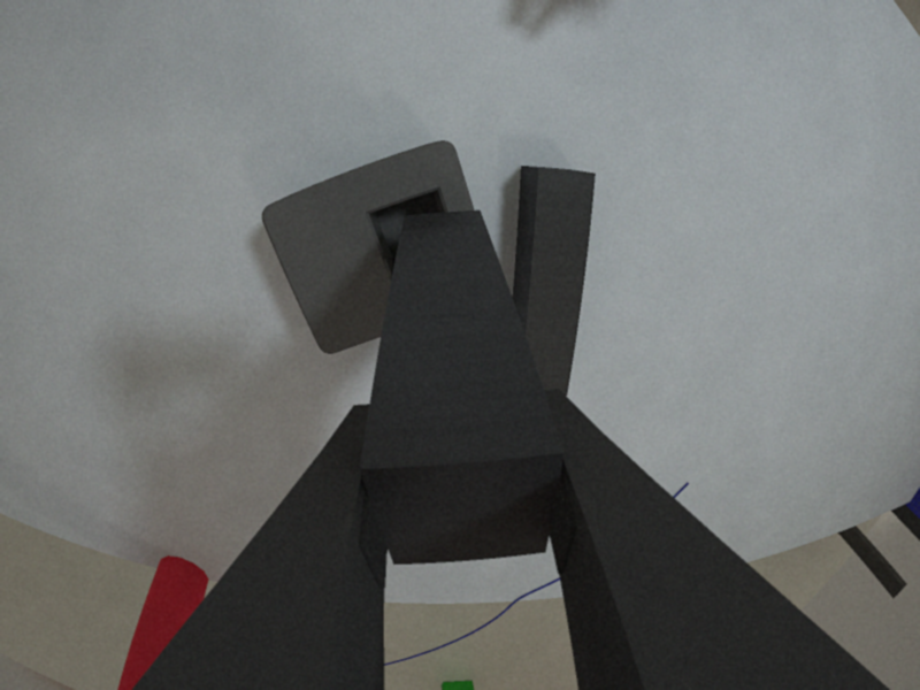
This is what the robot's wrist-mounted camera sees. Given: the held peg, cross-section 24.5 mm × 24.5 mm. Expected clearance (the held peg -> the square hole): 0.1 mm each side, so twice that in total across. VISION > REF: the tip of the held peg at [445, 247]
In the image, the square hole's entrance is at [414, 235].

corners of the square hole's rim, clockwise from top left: [368, 213], [438, 189], [459, 256], [392, 279]
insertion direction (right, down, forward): [-0.15, -0.43, 0.89]
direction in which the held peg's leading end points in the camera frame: [-0.06, -0.55, 0.83]
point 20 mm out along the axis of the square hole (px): [418, 247]
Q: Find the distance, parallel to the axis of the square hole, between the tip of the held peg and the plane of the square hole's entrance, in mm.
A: Hard to tell from nearly end-on: roughly 0 to 15 mm. A side view would settle it.
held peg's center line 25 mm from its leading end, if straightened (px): [455, 266]
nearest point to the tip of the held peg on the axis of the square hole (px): [415, 238]
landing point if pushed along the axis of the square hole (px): [442, 243]
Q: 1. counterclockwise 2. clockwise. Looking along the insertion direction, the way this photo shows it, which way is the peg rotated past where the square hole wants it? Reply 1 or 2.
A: 2
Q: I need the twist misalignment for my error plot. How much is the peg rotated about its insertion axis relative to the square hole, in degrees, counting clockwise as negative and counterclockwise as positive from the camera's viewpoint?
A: -13°
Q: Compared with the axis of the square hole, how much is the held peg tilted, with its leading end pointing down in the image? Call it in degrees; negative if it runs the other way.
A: -8
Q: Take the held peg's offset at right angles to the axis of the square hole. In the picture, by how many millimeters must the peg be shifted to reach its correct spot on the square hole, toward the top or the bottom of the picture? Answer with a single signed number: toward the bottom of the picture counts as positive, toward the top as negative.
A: -3.4 mm
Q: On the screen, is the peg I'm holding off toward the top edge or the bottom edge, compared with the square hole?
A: bottom
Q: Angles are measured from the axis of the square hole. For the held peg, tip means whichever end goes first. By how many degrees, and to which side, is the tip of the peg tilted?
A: 5° to the right
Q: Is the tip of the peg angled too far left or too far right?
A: Too far right
